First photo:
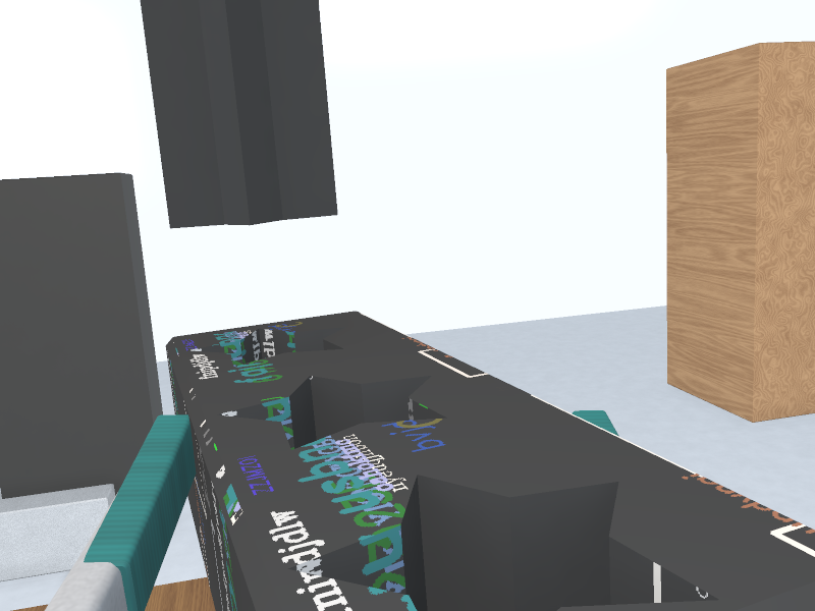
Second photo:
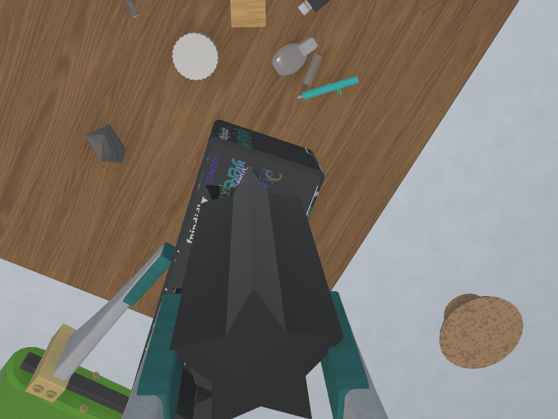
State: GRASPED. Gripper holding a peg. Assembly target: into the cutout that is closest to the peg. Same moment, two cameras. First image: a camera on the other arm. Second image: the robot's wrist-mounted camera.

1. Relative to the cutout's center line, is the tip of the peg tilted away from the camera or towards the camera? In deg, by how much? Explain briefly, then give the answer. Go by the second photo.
If it were straight, the peg would be seen about 22° from end-on
It's seen about 22° from end-on
Its back end leans 22 - 22 = 0°
Answer: 0 deg
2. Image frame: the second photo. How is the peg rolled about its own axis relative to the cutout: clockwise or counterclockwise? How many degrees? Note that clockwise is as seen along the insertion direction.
Counterclockwise, 22 deg
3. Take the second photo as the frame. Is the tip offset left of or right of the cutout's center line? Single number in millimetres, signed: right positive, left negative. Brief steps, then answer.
Tip at (252, 215), cutout at (242, 210)
Gap along the axis ≈ 30.0 mm
Pushed straight in, it lands at (251, 190)
Its miss has a component of 8.8 px right
Scale that way ≈ 2.13 px/mm
Offset = 8.8 / 2.13 = 4.1 mm
Answer: 4.1
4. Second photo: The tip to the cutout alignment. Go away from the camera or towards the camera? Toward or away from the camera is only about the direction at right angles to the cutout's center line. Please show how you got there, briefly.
The second photo: tip at (252, 215), cutout at (242, 210)
The first photo: tip at (257, 220), cutout at (274, 343)
Let g be the gap along the axis, d the offset away from the second photo's camera, and s the offset to the right in the second photo
s ≈ 4.1 mm
In the second photo it looks 2.1 mm out along the axis: 0.37 g + 0.93 d - 0.02 s = 2.1
In the first photo it looks 31.5 mm out along the axis: 0.98 g - 0.18 d + 0.1 s = 31.5
Solving: g = 30.0 mm, d = -9.6 mm
Answer: Away
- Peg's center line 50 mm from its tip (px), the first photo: (234, 13)
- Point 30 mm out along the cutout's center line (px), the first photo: (261, 221)
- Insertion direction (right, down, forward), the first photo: [0.07, 0.98, 0.18]
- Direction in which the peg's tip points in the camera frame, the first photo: [0.07, 0.98, 0.18]
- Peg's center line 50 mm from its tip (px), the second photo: (254, 274)
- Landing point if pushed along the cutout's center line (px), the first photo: (269, 335)
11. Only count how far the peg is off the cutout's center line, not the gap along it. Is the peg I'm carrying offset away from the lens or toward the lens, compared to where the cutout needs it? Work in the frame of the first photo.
It's offset away from the lens.
